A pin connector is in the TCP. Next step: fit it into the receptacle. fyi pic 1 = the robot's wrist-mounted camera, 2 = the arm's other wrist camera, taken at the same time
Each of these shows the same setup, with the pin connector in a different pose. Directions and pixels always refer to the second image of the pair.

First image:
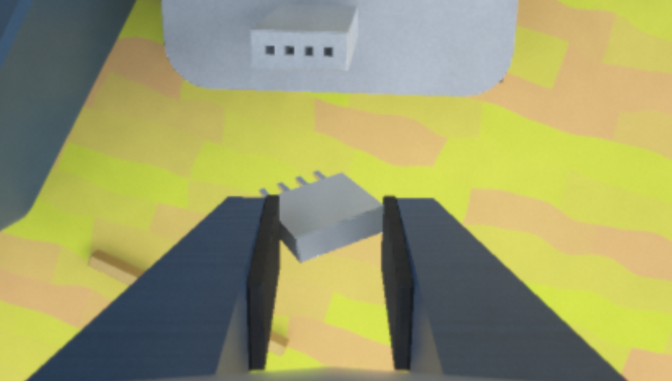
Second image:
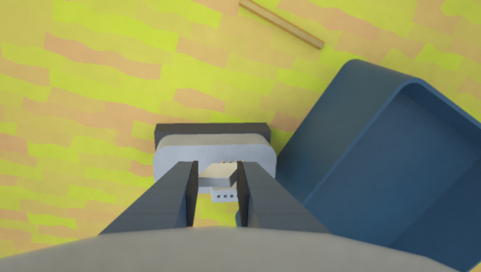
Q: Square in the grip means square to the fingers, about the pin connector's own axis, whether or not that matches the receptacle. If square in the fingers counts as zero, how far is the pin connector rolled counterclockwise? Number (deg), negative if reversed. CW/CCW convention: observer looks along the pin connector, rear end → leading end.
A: 11
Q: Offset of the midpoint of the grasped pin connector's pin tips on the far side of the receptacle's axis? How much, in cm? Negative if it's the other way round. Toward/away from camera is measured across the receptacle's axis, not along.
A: -2.16
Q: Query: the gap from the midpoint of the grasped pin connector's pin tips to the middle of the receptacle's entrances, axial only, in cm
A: 0.68 cm

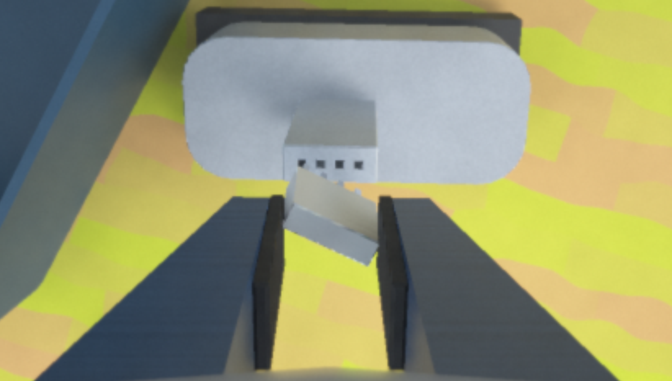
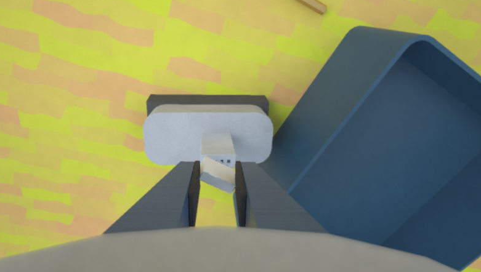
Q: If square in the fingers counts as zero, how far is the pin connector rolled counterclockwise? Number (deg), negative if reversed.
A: -26
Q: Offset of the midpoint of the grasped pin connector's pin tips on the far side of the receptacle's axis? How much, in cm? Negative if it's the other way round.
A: -0.18
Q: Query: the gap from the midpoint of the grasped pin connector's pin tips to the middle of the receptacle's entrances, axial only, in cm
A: 0.31 cm

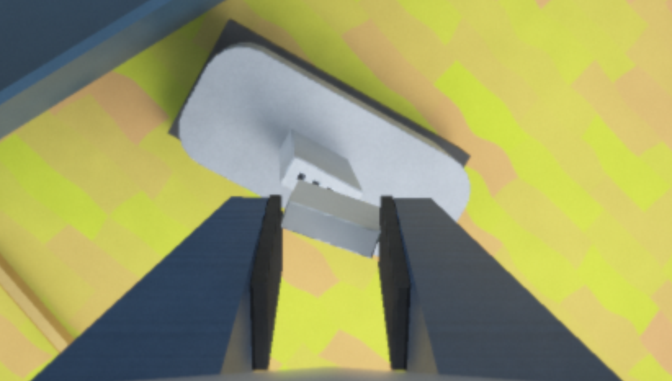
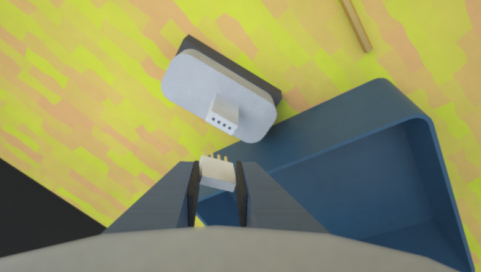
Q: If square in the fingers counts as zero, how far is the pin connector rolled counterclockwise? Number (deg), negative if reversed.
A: -18
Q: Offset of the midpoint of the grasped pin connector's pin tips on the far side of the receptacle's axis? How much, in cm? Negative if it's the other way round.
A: 0.54
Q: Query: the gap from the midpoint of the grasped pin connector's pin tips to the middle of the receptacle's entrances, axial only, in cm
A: 2.69 cm
